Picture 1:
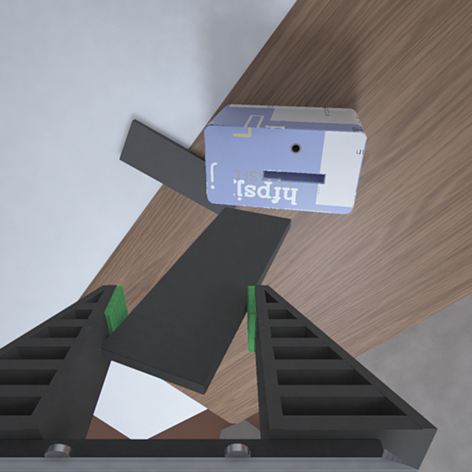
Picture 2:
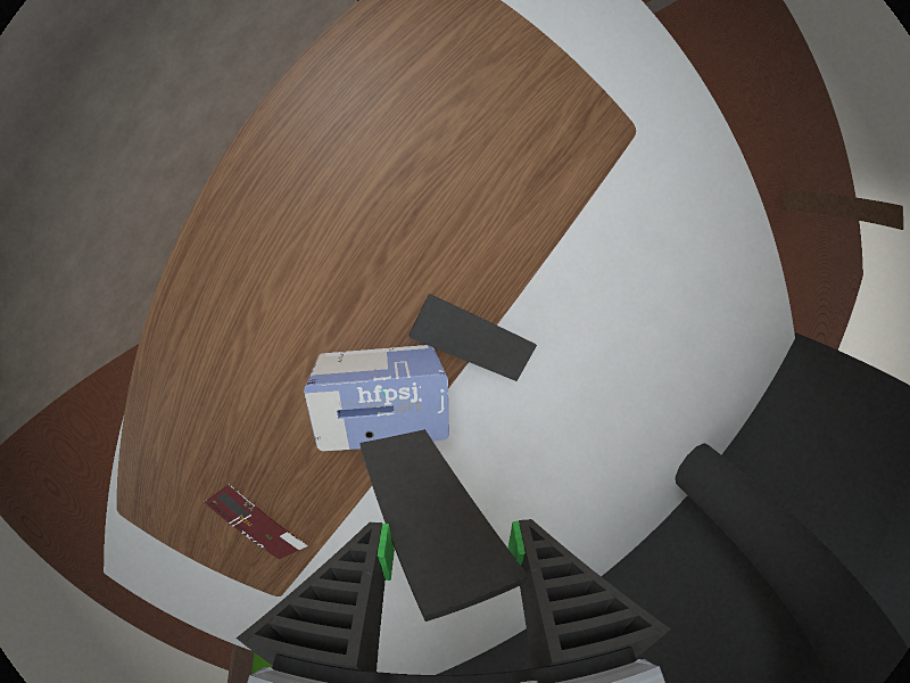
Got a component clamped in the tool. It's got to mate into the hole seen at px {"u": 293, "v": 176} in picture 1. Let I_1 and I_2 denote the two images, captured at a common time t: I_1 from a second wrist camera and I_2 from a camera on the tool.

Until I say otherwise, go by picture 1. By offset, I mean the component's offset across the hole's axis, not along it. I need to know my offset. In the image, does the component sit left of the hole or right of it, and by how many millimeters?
Left of it, 15 mm
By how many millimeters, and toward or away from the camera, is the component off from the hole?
8 mm away from the camera.
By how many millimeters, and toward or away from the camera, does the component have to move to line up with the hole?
8 mm toward the camera.
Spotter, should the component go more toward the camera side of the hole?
Yes
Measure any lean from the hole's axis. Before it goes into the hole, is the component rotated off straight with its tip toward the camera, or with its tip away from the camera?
It's rotated with its tip toward the camera.
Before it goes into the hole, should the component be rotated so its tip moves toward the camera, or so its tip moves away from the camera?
It should be rotated so its tip moves away from the camera.
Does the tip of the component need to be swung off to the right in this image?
No.
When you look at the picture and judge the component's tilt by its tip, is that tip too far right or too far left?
The tip is too far right.
